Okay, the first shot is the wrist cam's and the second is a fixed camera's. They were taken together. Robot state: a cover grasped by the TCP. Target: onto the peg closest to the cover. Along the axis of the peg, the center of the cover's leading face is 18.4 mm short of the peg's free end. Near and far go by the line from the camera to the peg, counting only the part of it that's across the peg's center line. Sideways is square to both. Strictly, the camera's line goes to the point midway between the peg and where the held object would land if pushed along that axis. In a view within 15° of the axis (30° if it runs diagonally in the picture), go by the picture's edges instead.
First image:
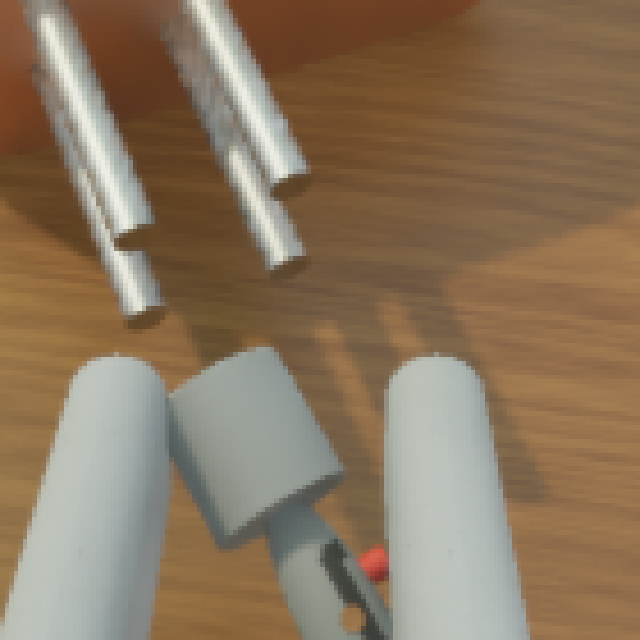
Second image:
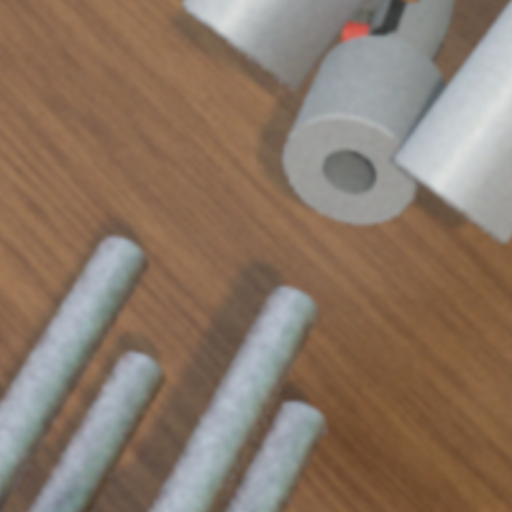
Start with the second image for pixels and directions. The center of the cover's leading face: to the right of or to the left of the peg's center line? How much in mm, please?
left, 2 mm
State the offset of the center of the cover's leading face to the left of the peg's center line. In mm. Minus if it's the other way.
2
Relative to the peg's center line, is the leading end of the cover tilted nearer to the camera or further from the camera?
nearer
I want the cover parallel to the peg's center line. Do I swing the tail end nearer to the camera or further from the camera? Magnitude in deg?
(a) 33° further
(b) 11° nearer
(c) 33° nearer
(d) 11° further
b
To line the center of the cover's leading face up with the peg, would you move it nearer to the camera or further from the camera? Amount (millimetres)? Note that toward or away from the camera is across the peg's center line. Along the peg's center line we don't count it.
nearer, 2 mm
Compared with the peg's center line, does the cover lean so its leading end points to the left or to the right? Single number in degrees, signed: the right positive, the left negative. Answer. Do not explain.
4
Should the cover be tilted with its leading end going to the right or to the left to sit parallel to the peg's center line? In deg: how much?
left, 4°
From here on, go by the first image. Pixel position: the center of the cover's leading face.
[214, 385]
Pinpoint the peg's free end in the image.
[136, 238]
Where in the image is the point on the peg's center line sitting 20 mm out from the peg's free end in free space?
[200, 402]
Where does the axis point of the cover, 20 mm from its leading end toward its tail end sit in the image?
[315, 568]
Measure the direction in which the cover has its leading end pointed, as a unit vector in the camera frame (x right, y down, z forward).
[-0.50, -0.77, 0.40]
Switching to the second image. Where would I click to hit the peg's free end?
[294, 305]
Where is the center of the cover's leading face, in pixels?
[349, 172]
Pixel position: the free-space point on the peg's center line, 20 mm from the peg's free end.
[373, 160]
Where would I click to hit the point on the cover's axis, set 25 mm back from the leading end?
[407, 31]
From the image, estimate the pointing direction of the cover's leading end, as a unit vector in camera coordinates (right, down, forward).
[-0.20, 0.59, -0.78]
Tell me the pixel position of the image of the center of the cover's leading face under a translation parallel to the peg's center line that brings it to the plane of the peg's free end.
[275, 306]
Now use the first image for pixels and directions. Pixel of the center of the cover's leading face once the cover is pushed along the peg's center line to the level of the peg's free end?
[154, 237]
